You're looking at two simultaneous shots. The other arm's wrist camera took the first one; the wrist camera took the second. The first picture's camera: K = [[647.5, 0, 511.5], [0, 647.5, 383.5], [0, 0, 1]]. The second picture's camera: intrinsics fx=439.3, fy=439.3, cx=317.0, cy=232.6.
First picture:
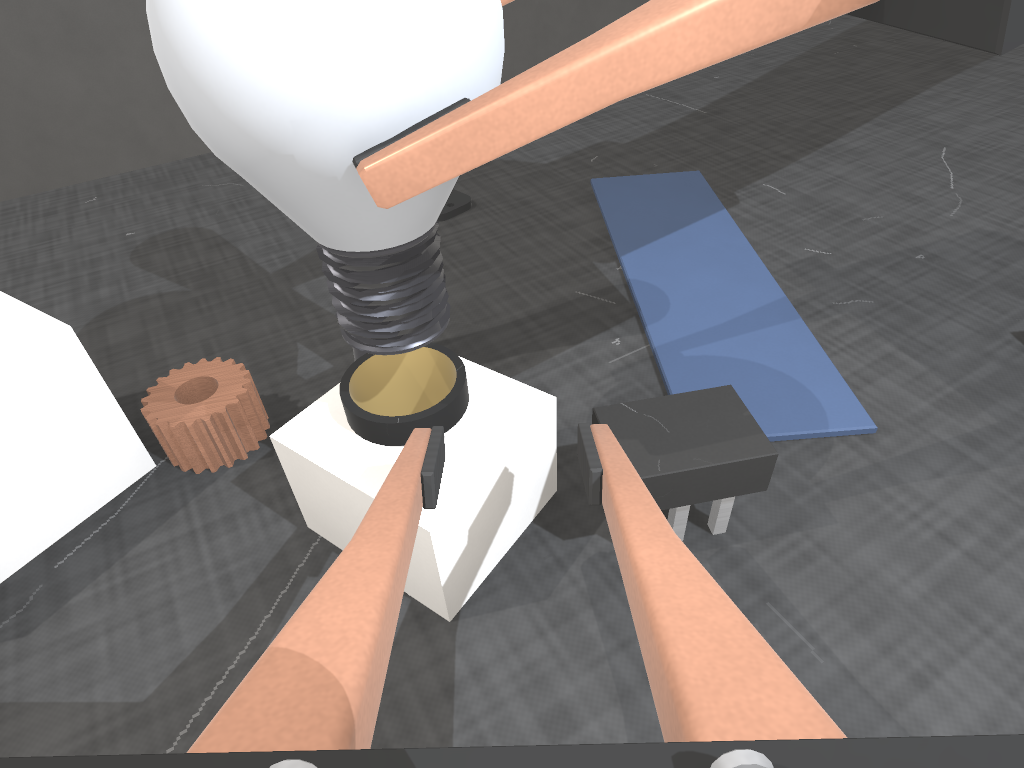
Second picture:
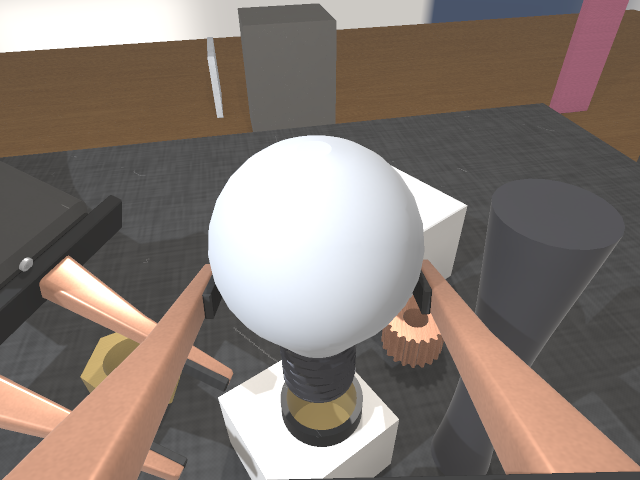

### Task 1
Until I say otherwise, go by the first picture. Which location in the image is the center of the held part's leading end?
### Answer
[396, 323]

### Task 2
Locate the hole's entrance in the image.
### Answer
[403, 379]

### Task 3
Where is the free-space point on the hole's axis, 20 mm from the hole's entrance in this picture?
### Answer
[388, 312]

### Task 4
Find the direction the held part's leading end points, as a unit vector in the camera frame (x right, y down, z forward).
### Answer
[0.05, 0.75, 0.66]

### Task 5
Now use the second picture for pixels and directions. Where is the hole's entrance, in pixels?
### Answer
[321, 395]

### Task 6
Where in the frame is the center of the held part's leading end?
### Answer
[318, 371]

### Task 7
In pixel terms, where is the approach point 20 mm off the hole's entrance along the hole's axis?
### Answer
[321, 364]

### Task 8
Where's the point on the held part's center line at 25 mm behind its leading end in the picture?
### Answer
[317, 325]

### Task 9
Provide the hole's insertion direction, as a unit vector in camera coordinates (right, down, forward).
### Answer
[0.01, 0.78, 0.62]

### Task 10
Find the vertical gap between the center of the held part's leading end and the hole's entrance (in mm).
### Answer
17.2

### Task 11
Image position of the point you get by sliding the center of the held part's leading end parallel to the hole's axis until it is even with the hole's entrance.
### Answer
[319, 398]

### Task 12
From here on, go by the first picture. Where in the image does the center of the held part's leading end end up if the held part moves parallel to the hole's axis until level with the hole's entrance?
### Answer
[407, 379]

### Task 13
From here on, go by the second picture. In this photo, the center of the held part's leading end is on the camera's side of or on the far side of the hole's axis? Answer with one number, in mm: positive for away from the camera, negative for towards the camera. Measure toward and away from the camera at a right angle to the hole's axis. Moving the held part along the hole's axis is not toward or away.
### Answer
-1.1

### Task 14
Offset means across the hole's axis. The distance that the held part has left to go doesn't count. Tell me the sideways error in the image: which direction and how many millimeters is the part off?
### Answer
Left, 0.8 mm

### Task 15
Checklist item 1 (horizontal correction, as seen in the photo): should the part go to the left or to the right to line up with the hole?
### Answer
Right
